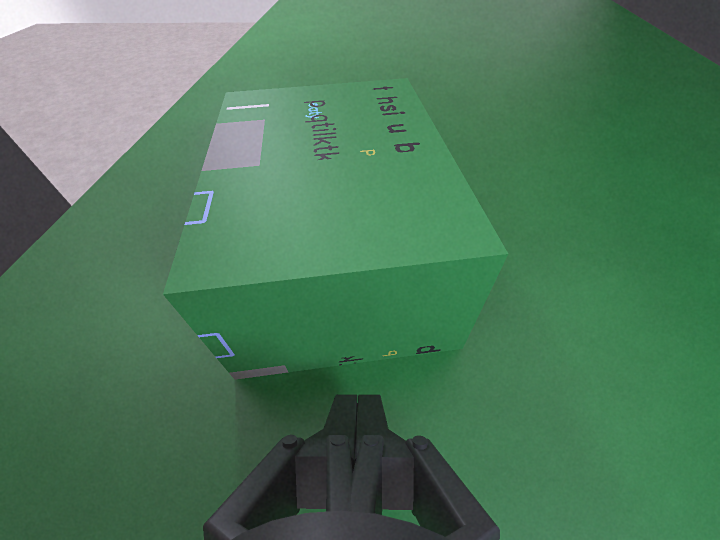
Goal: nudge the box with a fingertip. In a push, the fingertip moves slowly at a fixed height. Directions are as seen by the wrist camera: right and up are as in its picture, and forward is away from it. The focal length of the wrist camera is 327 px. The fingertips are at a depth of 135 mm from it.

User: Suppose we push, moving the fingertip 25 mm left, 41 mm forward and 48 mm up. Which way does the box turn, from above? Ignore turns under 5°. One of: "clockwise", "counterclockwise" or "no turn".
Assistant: clockwise
